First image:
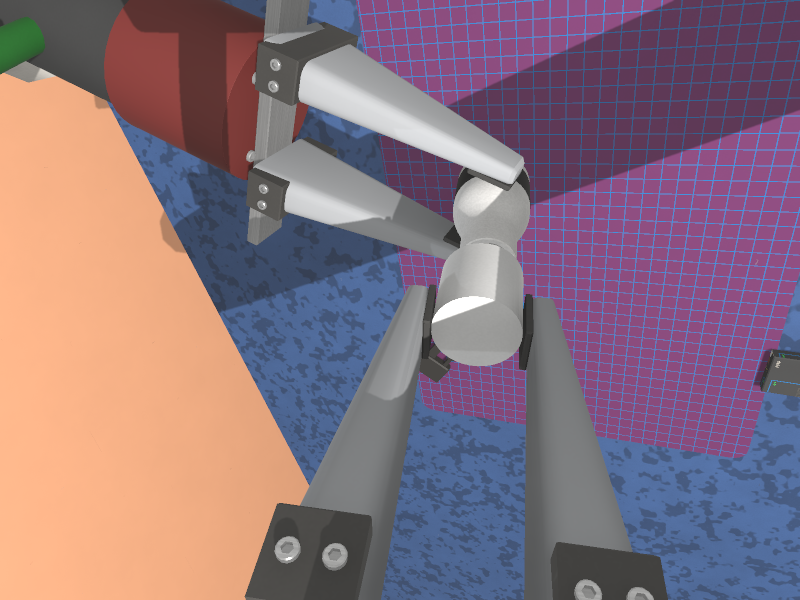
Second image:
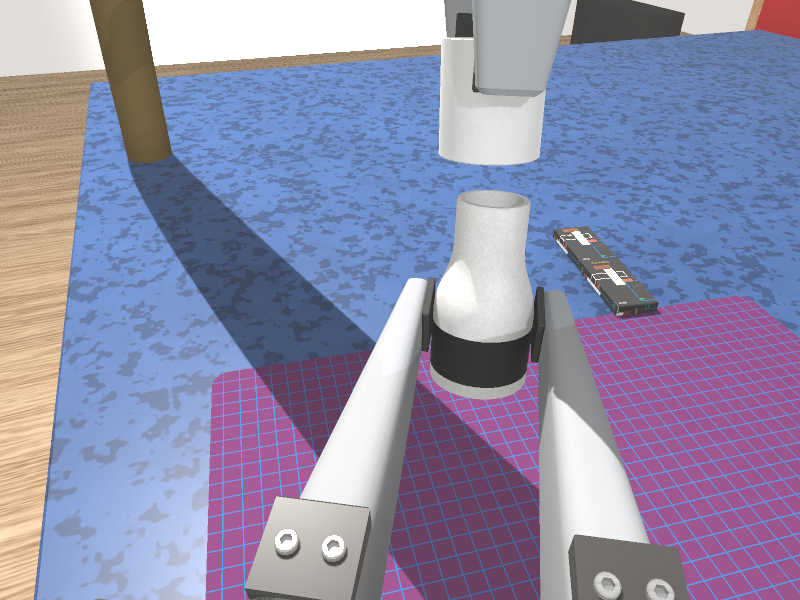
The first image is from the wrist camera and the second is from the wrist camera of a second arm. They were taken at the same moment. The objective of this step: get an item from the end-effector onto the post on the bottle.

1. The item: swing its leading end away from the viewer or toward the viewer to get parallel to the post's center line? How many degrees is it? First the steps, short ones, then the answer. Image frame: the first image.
If it were straight, the item would be seen about 37° from end-on
It's seen about 35° from end-on
Its rear end leans 37 - 35 = 2° toward the viewer, so its leading end points away from the viewer
Final answer: toward, 2 degrees

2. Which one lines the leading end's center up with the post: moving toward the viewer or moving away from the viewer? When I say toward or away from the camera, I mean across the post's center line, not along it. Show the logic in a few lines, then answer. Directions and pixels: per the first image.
The first image: leading end at [482, 277], post at [487, 262]
The second image: leading end at [488, 154], post at [493, 198]
Let g be the gap along the axis, d the offset away from the first image's camera, and s the offset to the right in the first image
s ≈ -1.2 mm
In the first image it looks 4.8 mm out along the axis: 0.59 g + 0.81 d = 4.8
In the second image it looks 11.3 mm out along the axis: 0.97 g + 0.07 d + 0.24 s = 11.3
Solving: g = 12.2 mm, d = -2.9 mm
Final answer: away

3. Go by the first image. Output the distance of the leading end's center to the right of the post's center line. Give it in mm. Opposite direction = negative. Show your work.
Leading end at [482, 277], post at [487, 262]
Gap along the axis ≈ 12.2 mm
Pushed straight on, it lands at [484, 255]
Its miss has a component of 3.6 px to the left
Scale that way ≈ 2.93 px/mm
Offset = 3.6 / 2.93 = 1.2 mm
Final answer: -1.2
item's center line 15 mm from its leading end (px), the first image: [479, 305]
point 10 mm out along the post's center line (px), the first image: [485, 280]
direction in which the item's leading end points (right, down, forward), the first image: [0.15, -0.60, 0.79]
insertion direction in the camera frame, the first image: [0.14, -0.62, 0.77]
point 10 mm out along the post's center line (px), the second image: [497, 162]
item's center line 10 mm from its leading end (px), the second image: [490, 115]
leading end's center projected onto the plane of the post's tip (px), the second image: [484, 199]

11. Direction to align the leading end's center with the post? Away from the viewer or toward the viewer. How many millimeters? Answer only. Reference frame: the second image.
away, 1.9 mm

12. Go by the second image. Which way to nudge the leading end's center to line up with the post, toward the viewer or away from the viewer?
away
